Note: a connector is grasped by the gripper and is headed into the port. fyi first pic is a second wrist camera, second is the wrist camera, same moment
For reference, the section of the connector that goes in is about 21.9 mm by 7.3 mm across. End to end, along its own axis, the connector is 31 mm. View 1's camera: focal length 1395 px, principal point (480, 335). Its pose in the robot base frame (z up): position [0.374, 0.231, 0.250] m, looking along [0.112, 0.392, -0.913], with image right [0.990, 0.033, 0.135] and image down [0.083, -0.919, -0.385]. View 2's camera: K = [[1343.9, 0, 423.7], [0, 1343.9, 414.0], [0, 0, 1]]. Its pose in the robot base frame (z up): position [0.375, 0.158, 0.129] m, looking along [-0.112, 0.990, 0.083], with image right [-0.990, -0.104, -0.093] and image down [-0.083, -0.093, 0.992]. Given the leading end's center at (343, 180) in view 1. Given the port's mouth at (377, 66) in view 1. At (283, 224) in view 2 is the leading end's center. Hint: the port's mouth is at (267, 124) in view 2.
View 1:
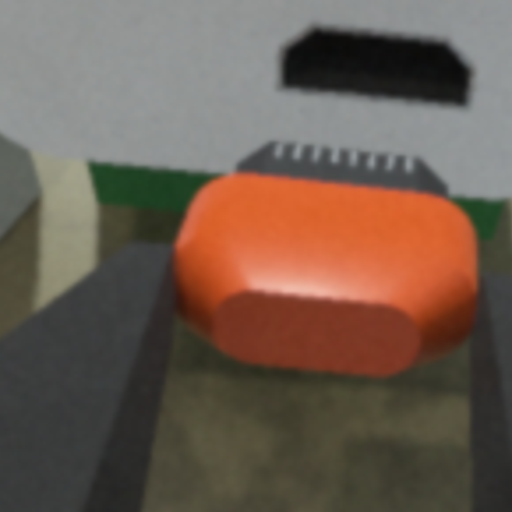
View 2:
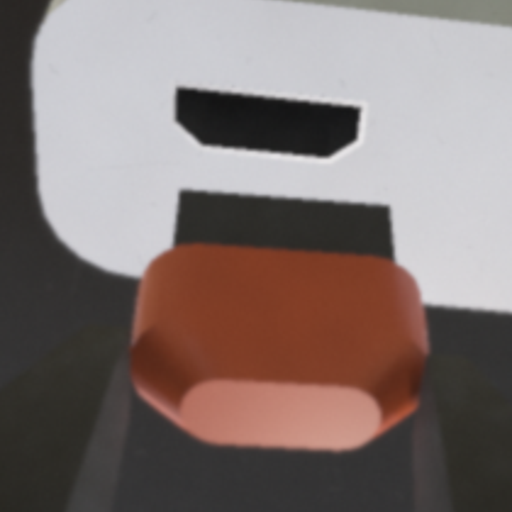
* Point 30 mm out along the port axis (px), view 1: (374, 172)
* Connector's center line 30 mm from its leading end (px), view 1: (317, 328)
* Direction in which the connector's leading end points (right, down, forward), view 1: [-0.01, -0.52, 0.85]
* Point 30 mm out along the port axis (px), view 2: (250, 264)
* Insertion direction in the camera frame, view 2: [-0.03, -0.65, 0.76]
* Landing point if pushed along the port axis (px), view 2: (294, 105)
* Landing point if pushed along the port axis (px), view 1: (350, 86)
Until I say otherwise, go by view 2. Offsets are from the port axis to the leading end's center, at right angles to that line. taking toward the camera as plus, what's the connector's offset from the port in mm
+3 mm
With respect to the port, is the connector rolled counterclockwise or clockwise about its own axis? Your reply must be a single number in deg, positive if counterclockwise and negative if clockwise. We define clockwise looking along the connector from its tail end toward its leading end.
0
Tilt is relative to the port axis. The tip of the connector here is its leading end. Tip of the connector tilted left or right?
Left
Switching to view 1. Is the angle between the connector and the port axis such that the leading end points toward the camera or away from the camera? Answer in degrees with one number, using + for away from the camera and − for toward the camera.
0
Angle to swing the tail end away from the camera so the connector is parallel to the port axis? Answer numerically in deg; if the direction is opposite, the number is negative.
0
